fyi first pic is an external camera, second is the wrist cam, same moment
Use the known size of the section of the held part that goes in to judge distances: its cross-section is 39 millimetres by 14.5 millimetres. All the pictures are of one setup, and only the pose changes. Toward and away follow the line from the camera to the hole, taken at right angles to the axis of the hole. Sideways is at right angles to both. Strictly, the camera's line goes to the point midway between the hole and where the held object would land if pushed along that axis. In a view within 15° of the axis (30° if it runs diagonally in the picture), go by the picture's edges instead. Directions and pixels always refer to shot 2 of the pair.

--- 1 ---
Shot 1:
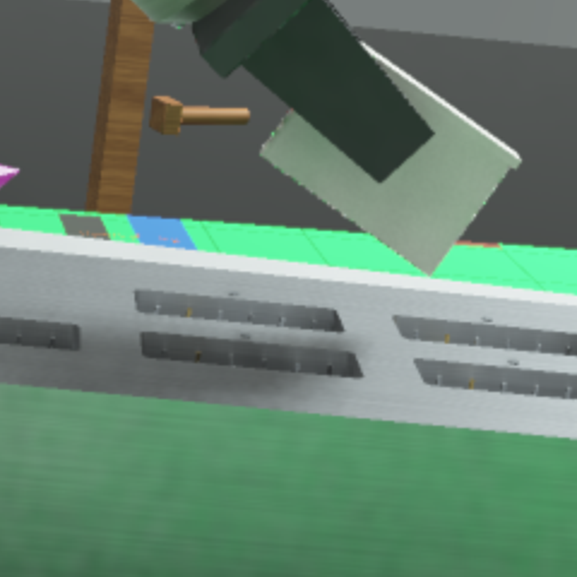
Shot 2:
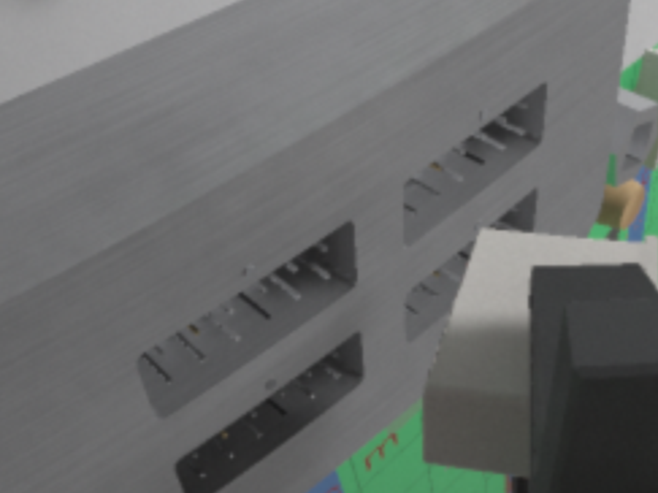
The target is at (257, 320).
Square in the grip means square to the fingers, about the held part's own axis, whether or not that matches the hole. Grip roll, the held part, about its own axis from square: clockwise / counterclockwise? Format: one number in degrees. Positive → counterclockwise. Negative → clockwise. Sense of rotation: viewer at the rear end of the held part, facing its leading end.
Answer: -11
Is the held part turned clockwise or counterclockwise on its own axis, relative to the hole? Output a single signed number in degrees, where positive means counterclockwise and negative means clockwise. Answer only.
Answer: -11
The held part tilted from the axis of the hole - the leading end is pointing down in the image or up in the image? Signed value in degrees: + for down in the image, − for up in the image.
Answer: 25
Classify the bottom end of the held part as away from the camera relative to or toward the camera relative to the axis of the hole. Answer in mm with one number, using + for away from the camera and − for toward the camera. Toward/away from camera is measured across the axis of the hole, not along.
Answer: 9.4
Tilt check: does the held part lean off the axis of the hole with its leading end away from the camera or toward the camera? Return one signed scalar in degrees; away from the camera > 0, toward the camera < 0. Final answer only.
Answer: -13
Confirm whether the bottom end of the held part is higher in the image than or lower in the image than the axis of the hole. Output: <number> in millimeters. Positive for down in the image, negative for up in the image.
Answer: -14.6

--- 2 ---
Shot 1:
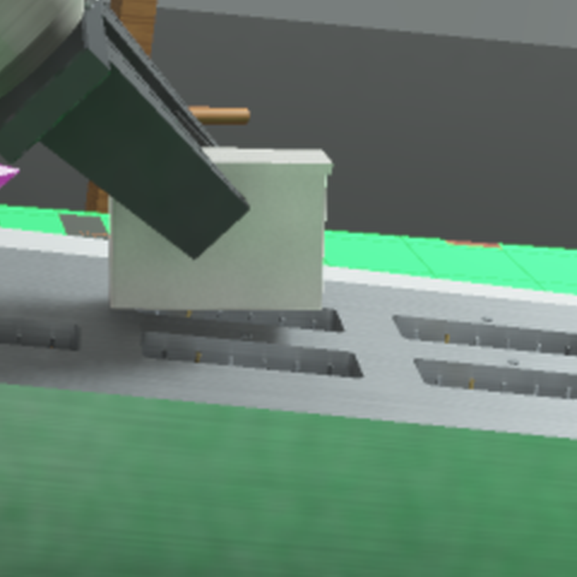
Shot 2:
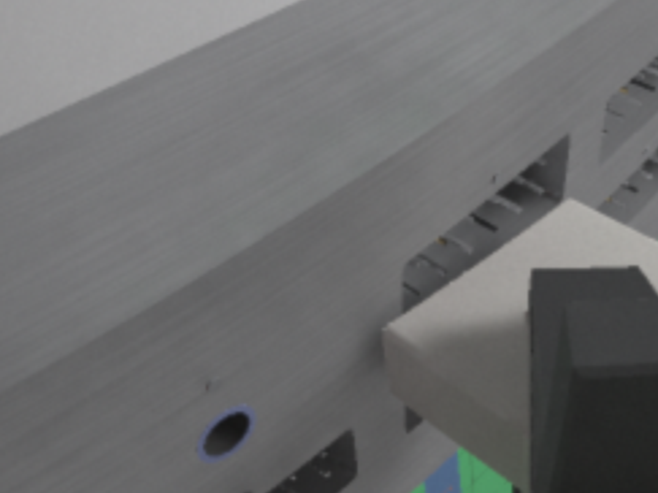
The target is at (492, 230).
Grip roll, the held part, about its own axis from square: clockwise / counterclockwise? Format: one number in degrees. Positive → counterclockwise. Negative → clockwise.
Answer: 0
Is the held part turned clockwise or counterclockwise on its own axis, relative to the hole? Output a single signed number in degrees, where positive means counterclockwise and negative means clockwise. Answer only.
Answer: 0
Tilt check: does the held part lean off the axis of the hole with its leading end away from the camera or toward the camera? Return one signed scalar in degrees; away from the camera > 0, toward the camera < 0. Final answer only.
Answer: 7
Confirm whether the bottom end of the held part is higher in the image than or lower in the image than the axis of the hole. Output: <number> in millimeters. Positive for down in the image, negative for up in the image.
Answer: 8.7

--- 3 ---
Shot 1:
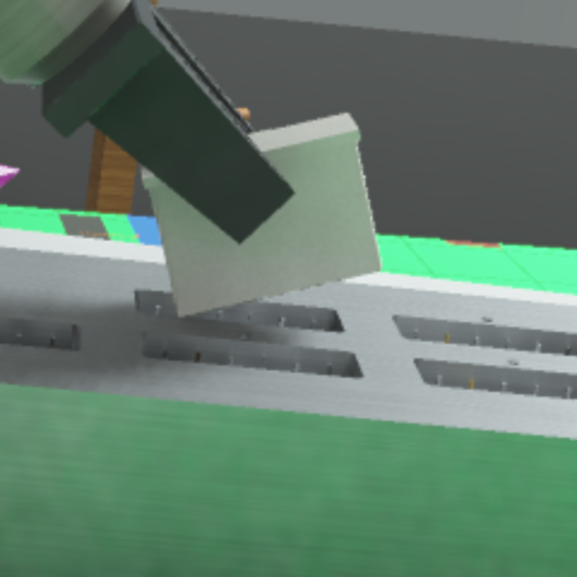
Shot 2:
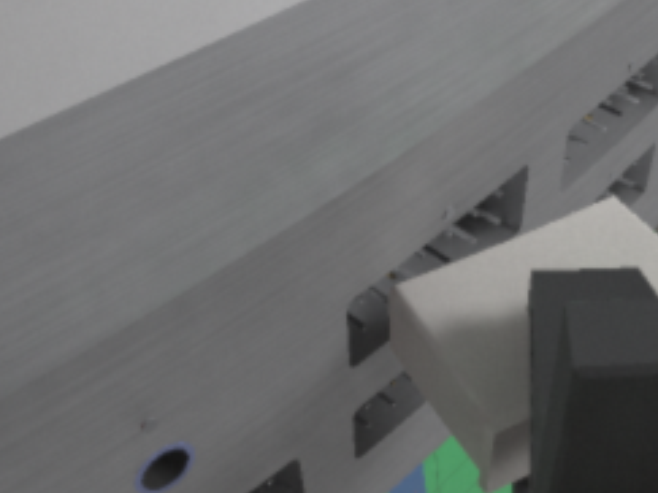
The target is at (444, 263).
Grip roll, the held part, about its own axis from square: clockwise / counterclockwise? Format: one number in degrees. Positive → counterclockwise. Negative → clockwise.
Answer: 0
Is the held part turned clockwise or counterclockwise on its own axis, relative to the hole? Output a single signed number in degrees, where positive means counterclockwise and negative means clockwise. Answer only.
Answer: 0
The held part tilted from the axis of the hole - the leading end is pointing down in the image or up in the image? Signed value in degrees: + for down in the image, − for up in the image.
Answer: -15
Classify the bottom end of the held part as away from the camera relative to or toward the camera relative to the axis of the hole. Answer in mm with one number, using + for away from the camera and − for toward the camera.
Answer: 5.7
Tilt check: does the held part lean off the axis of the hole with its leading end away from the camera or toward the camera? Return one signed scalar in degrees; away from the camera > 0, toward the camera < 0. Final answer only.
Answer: 13
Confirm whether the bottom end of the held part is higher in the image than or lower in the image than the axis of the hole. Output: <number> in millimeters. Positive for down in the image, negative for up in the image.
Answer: -3.6
